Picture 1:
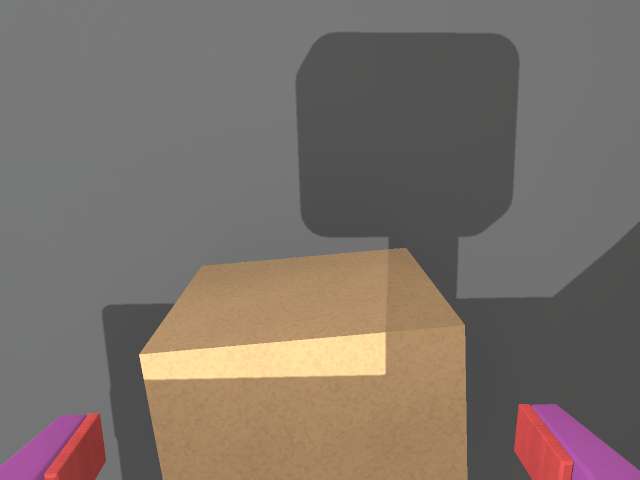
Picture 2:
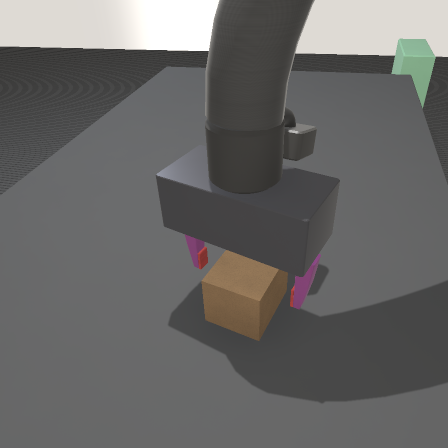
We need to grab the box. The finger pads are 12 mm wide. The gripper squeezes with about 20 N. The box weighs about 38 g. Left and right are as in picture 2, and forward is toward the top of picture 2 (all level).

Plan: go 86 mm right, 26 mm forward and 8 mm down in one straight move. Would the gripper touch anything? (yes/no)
yes
